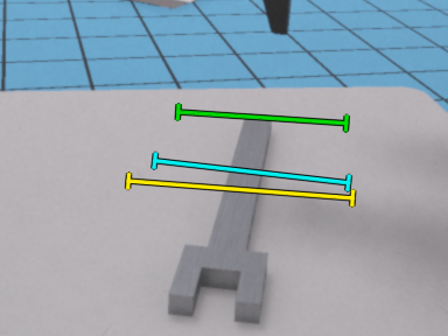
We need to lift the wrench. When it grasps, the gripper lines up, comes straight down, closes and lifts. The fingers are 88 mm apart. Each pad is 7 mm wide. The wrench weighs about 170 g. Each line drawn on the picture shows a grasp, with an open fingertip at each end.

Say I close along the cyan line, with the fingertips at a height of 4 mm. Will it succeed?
Yes
